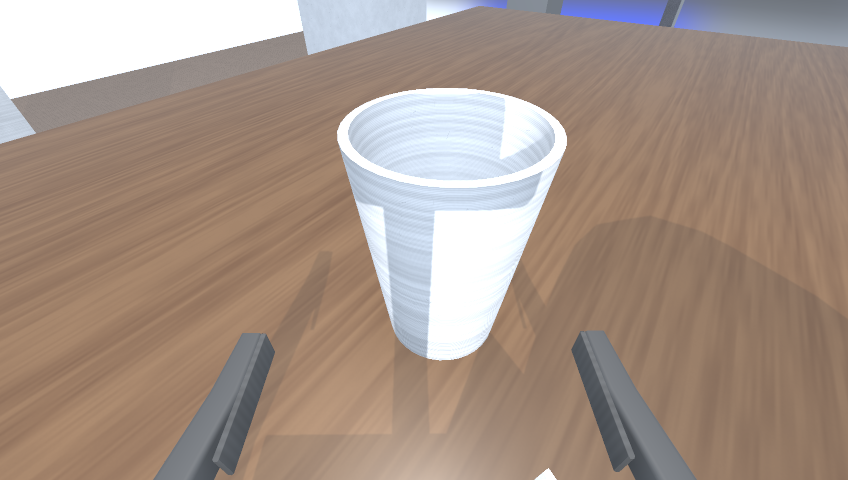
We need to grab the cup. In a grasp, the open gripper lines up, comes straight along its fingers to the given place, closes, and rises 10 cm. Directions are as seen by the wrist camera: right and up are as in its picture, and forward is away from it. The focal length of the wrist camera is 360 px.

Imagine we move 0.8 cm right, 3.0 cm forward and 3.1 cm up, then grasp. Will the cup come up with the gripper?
Yes.
